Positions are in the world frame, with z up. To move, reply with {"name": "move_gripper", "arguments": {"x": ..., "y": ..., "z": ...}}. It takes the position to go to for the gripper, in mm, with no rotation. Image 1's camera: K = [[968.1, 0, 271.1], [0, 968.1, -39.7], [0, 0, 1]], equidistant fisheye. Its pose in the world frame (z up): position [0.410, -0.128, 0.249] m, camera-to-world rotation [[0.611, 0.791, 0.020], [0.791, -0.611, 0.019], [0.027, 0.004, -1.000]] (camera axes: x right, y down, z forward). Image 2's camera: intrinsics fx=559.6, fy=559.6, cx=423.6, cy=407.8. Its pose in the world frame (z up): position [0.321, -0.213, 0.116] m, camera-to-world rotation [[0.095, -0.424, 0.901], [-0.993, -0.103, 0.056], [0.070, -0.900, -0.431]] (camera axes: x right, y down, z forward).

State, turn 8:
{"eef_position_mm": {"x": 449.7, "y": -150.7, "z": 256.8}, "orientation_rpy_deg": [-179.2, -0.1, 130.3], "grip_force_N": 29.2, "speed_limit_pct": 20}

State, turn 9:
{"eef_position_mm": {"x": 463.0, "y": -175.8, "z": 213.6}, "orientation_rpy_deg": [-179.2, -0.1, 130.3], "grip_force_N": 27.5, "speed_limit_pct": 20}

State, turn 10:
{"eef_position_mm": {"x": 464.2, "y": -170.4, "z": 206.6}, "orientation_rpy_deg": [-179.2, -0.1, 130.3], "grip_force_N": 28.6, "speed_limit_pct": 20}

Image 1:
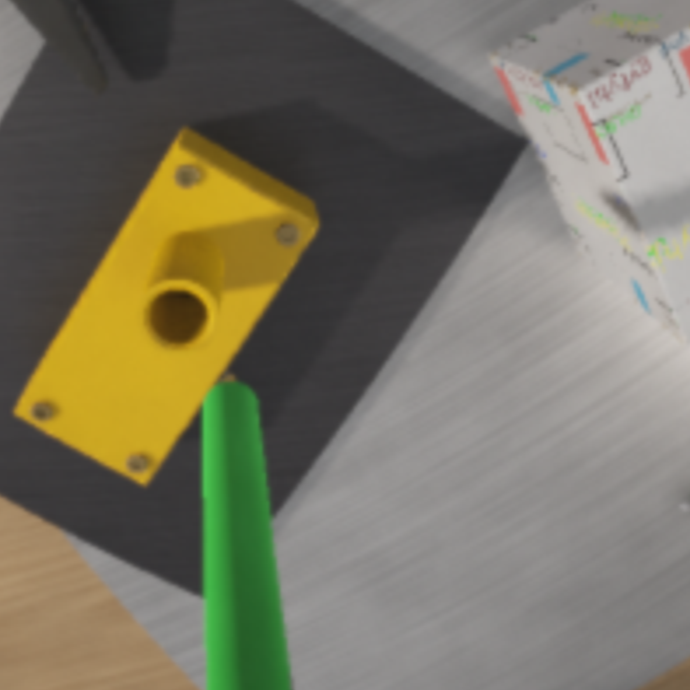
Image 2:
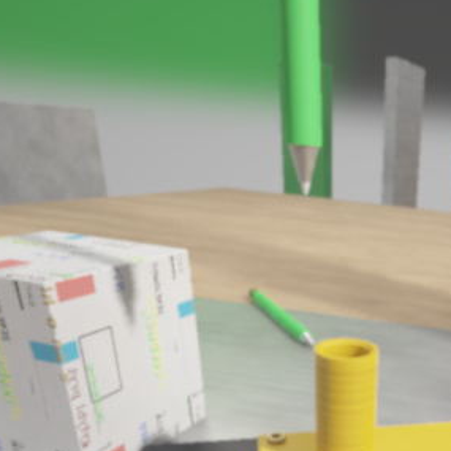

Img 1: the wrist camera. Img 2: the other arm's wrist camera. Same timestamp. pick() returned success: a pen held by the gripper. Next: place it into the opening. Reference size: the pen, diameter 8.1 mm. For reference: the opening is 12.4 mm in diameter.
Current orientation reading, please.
[-179.2, -0.1, 130.3]

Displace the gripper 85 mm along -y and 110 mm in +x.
{"name": "move_gripper", "arguments": {"x": 574.2, "y": -255.4, "z": 206.6}}

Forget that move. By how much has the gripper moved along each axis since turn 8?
{"x": 14.5, "y": -19.7, "z": -50.2}

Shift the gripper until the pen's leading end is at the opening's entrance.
{"name": "move_gripper", "arguments": {"x": 461.2, "y": -181.5, "z": 169.7}}
